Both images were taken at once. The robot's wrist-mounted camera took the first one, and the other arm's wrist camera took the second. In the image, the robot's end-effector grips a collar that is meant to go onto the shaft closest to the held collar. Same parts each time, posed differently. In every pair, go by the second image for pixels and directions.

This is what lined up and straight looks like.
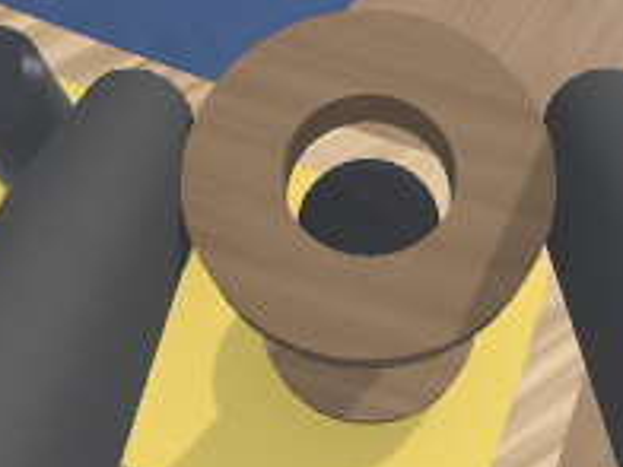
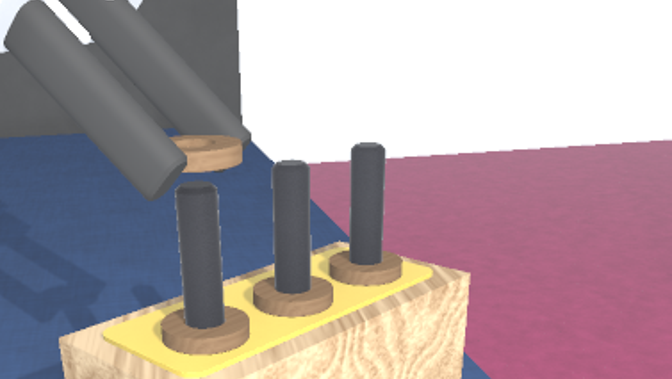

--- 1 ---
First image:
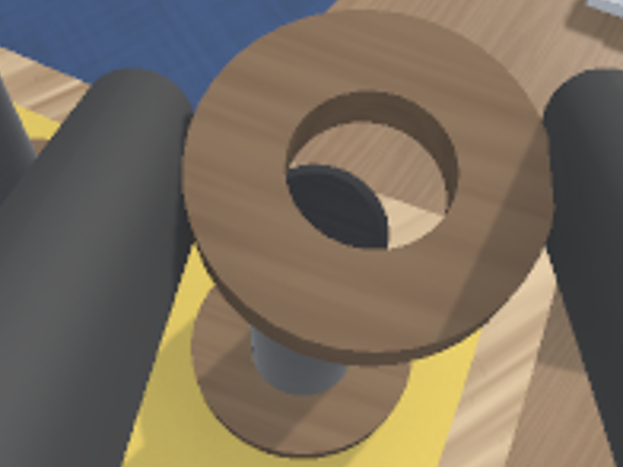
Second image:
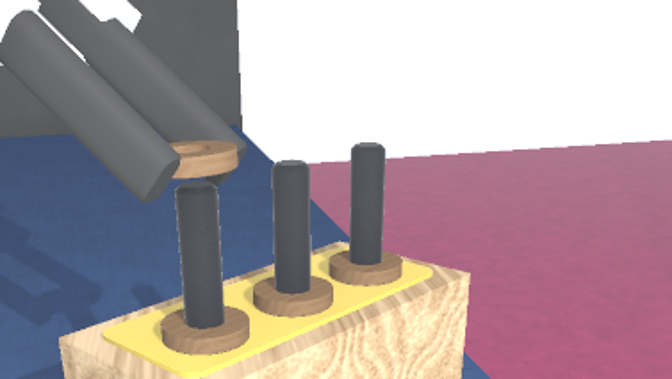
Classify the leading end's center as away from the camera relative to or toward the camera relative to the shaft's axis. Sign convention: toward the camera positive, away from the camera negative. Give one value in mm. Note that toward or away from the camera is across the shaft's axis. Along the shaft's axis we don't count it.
4.3
